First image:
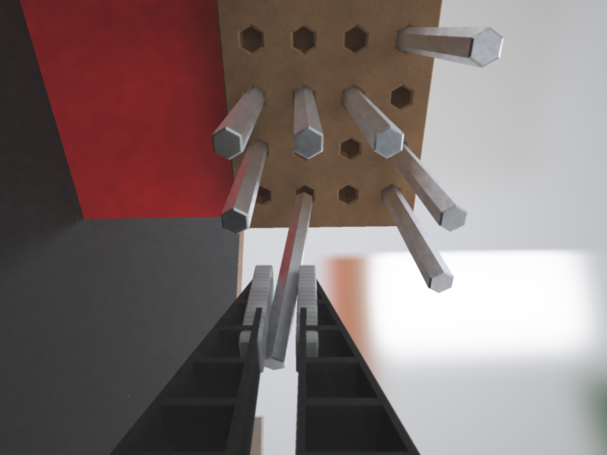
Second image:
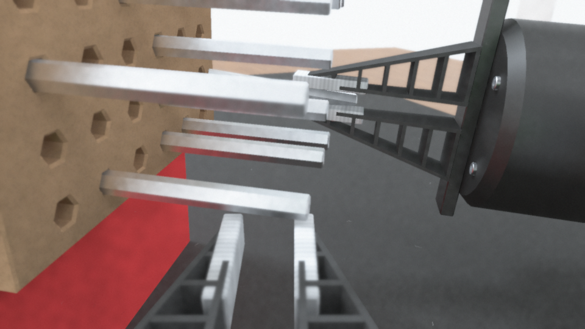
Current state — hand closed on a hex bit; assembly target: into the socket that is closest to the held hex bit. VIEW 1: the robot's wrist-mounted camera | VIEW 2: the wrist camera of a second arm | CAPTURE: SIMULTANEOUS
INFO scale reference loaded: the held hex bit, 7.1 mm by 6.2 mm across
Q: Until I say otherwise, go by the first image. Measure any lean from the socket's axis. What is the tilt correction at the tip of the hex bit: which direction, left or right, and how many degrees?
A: Left, 8.8°
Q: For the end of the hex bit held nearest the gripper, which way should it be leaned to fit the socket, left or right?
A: right
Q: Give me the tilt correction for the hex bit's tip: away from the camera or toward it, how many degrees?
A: Away from the camera, 16.2°
